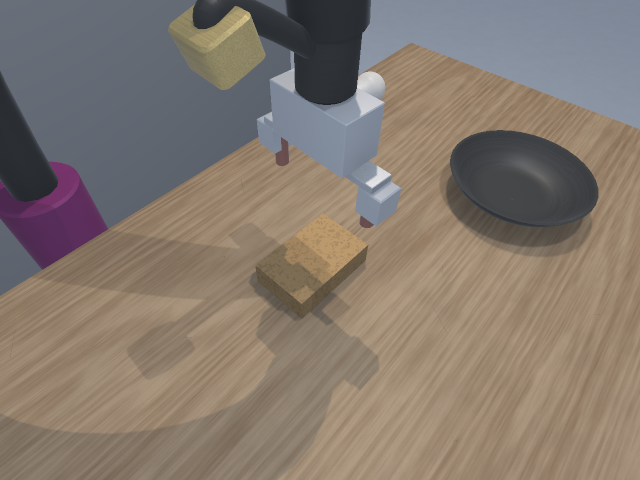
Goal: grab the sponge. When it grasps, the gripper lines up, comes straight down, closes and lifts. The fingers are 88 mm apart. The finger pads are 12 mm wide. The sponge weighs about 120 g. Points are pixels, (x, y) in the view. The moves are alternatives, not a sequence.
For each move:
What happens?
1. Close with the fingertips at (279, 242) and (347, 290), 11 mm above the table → It's held firmly, and lifts cleanly.
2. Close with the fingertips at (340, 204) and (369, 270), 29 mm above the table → The fingers miss it, and close on air.
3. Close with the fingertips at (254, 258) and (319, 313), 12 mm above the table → It's held firmly, and lifts cleanly.
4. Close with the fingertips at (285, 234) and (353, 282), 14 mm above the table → It's held firmly, and lifts cleanly.
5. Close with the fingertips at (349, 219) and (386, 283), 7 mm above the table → It slips out as the fingers close.
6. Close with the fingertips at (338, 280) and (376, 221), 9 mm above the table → A finger hits the sponge on the way in.
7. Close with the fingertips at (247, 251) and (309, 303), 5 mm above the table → A finger hits the sponge on the way in.
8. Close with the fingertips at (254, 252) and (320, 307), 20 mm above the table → It's held firmly, and lifts cleanly.
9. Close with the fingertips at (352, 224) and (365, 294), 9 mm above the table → It slips out as the fingers close.
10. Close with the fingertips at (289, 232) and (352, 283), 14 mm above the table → It's held firmly, and lifts cleanly.
